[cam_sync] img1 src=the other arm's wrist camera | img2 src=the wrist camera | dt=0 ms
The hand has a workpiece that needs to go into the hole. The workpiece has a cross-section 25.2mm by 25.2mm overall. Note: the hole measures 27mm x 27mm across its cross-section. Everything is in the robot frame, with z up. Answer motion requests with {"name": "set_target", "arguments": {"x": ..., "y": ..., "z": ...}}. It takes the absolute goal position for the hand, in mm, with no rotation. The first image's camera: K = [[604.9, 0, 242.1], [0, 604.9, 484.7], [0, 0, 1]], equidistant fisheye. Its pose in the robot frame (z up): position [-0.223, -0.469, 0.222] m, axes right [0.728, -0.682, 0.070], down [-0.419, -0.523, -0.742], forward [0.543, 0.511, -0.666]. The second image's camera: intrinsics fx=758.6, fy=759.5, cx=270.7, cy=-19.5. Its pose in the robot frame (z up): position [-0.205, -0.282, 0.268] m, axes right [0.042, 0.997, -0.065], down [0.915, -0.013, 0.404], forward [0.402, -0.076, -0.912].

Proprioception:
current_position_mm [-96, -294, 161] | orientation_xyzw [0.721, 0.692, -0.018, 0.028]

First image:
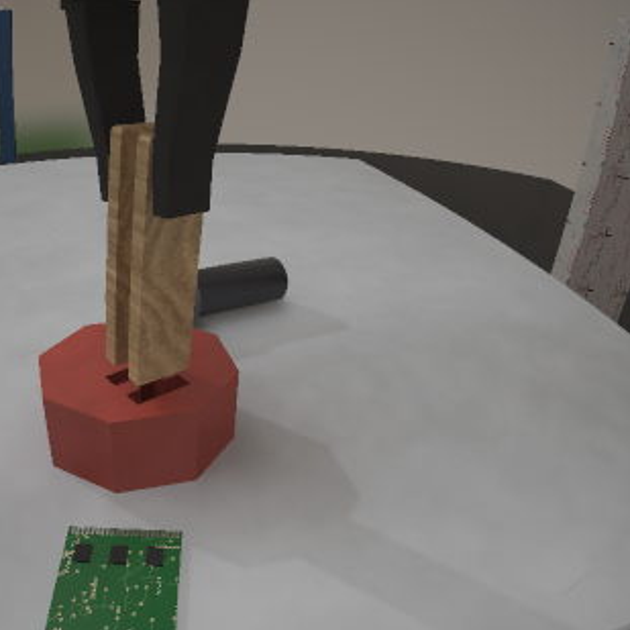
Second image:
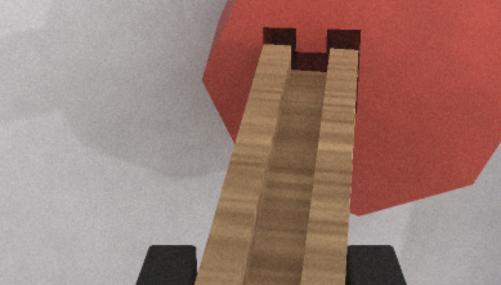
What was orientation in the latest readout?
[0.721, 0.692, -0.018, 0.028]
